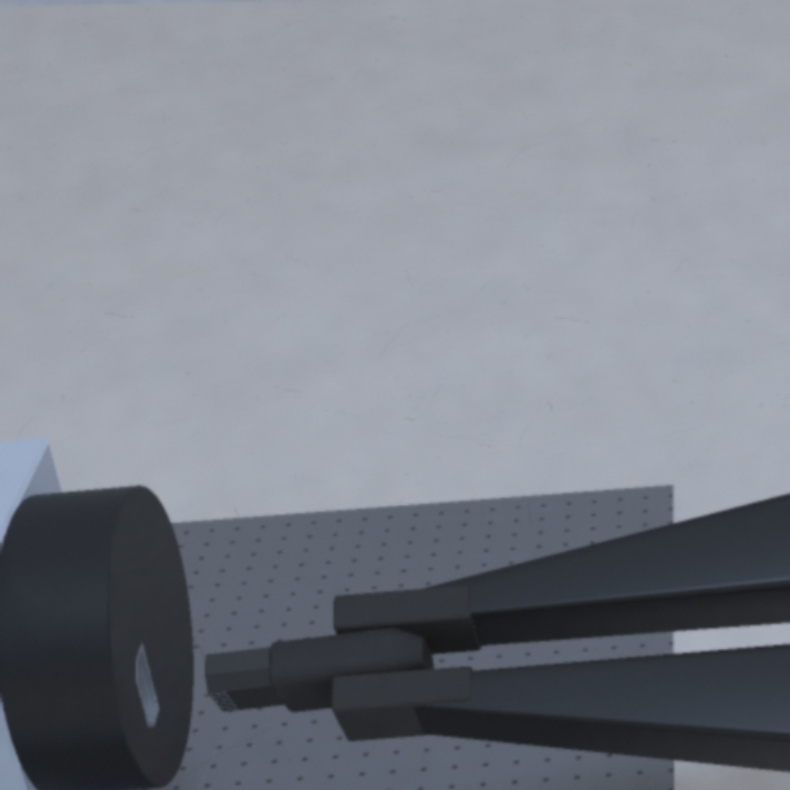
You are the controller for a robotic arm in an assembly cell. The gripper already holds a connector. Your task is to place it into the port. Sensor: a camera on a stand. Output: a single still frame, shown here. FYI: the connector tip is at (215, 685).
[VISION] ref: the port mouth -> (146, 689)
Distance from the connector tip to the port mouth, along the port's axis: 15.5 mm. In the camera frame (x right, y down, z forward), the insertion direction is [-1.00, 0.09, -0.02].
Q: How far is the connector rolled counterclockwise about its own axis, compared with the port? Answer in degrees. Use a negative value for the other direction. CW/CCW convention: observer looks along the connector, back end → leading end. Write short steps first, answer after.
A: Across its leading end, its midline runs from (215, 703) to (215, 668)
Matched to the port, that would run from (212, 696) to (218, 675)
So it's rolled about 32° counterclockwise
So: 32

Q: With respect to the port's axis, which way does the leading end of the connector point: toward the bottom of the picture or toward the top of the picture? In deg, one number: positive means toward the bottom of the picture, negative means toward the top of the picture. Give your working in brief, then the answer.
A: Leading end at (215, 685)
30 mm back along its center line: (349, 669)
If it were straight, that would be at (350, 673)
The difference has a component of 3.5 px toward the top of the picture
At about 4.53 px/mm, that's 3.5 / 4.53 = 0.8 mm
Its back end leans asin(0.8 / 30) = 2° that way, so its leading end points toward the bottom of the picture
So: 2

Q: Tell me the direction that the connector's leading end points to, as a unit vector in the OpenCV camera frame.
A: [-0.99, 0.12, 0.00]

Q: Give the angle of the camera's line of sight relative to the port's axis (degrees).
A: 74°

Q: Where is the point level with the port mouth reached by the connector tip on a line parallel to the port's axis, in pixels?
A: (145, 692)
